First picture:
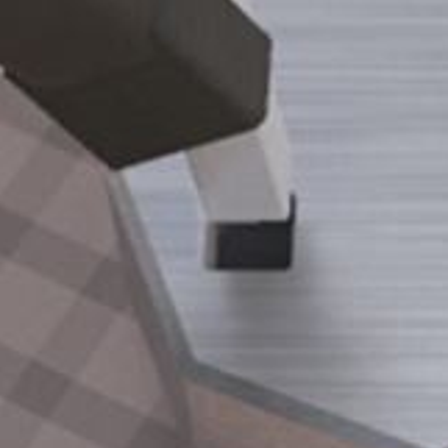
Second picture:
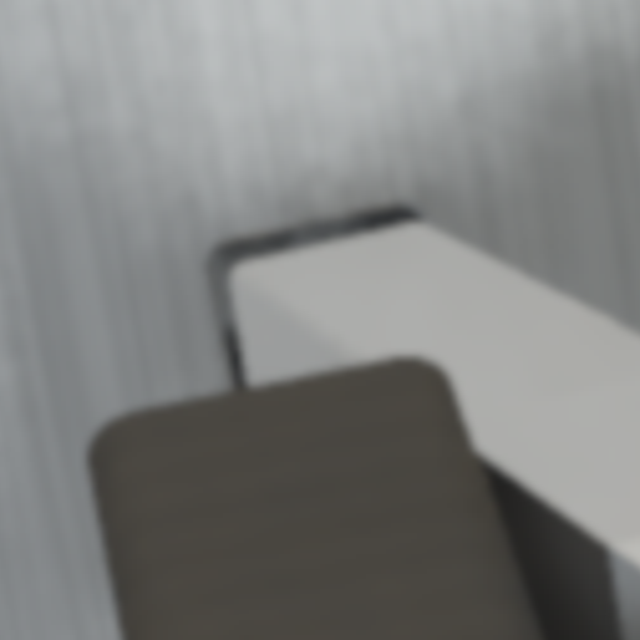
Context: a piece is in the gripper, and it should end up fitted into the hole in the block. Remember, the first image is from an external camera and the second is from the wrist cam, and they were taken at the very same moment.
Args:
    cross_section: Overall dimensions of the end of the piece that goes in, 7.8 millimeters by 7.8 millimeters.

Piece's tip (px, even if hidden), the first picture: (250, 185)
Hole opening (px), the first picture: (249, 231)
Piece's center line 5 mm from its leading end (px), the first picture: (242, 162)
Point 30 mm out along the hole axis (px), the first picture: (223, 56)
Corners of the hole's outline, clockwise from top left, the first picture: (208, 193), (296, 193), (291, 269), (202, 269)
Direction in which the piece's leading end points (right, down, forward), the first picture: [0.10, 0.56, 0.82]
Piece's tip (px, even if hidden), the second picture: (341, 339)
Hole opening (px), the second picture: (331, 327)
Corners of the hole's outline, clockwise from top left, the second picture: (208, 246), (421, 202), (454, 407), (244, 448)
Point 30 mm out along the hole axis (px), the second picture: (432, 452)
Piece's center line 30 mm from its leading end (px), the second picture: (578, 506)
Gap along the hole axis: 7.6 mm
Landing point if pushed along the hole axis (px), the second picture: (320, 313)
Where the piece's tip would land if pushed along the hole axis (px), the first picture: (256, 228)

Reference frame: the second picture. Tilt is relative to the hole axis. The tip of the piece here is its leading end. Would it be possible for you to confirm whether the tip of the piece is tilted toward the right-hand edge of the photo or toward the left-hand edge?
It is tilted toward the left-hand edge.

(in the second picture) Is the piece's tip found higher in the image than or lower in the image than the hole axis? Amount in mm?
Higher, 0.5 mm

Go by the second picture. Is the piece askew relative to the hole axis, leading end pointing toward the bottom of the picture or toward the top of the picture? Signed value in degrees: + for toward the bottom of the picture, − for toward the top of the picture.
-1.6

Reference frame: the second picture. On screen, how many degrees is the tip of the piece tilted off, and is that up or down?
1.6°, up

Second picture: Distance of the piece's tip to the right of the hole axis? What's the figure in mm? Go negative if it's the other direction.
-0.5
